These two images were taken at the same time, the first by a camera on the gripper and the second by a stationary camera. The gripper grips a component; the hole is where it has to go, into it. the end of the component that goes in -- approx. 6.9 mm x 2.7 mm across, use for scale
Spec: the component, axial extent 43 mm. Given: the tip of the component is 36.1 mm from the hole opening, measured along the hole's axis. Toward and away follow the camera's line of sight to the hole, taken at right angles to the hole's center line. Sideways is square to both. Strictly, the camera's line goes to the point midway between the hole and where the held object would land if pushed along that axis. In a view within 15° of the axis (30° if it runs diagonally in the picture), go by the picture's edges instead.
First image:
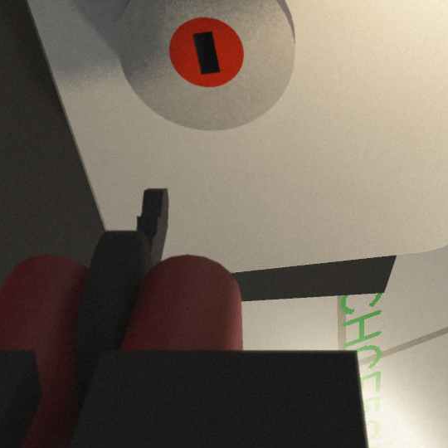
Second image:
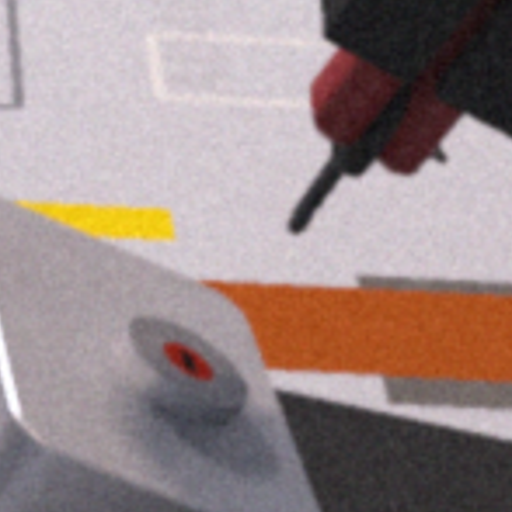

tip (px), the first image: (158, 194)
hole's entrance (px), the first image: (206, 53)
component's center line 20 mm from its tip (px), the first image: (137, 287)
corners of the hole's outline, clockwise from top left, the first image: (192, 33), (212, 31), (220, 72), (201, 74)
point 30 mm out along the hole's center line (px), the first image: (189, 142)
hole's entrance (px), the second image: (188, 361)
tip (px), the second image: (292, 231)
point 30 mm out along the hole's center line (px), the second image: (262, 255)
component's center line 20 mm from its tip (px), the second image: (343, 158)
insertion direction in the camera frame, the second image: [-0.48, 0.78, 0.40]
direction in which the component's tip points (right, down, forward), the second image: [-0.48, 0.78, 0.40]
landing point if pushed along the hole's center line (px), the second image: (203, 358)
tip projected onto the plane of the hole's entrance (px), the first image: (184, 79)
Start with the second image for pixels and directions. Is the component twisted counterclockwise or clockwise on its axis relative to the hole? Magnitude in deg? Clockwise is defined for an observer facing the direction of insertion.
clockwise, 8 deg
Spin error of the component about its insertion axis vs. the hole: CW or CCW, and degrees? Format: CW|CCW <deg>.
CW 8
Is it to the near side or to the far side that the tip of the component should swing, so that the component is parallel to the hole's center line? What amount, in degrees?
0 deg
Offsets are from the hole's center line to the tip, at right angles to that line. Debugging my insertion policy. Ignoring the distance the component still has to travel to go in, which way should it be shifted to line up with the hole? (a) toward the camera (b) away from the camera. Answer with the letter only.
a
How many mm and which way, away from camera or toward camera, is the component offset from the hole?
6.0 mm away from the camera.
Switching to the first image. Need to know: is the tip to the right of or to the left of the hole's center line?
left
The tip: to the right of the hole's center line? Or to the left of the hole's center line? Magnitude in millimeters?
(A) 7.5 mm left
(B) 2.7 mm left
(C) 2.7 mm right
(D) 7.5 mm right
B
